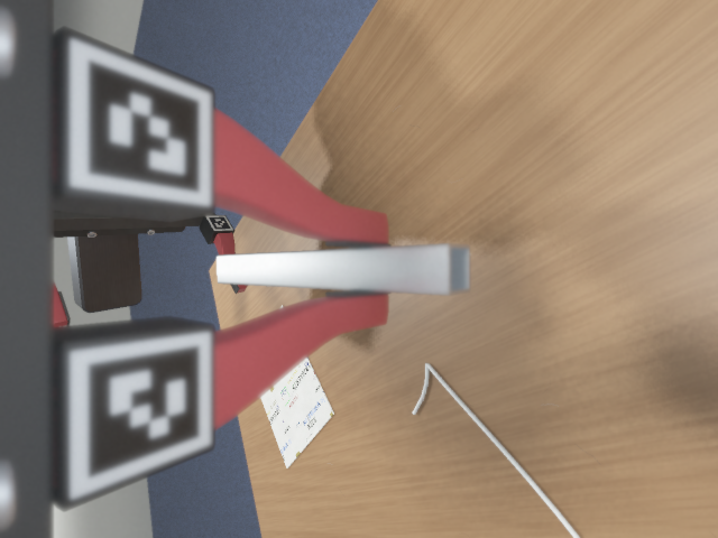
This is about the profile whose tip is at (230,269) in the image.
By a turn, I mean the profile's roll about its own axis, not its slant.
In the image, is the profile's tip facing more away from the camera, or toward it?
away

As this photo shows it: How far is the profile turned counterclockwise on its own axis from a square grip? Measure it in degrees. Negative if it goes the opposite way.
+1
